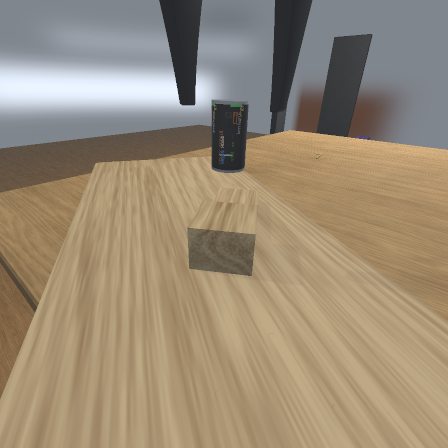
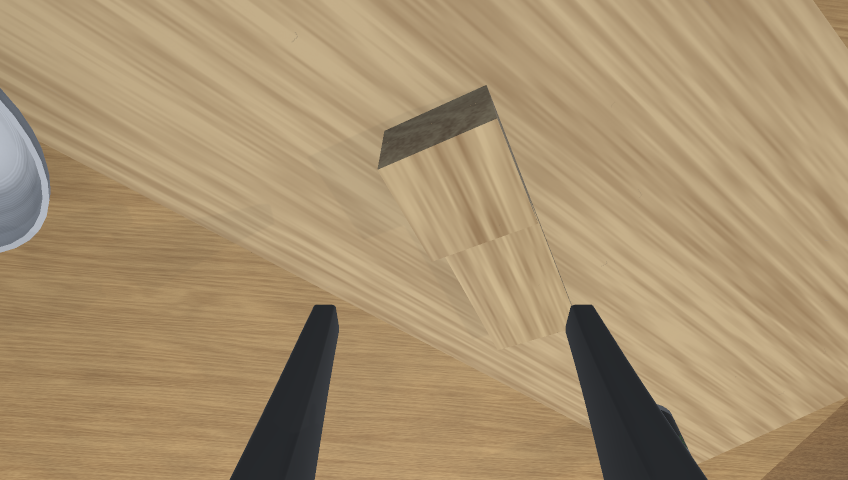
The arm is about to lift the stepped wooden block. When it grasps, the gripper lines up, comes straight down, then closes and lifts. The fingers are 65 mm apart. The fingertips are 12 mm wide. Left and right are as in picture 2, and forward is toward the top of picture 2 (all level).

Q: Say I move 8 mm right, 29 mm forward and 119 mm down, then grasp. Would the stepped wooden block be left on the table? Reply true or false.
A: true
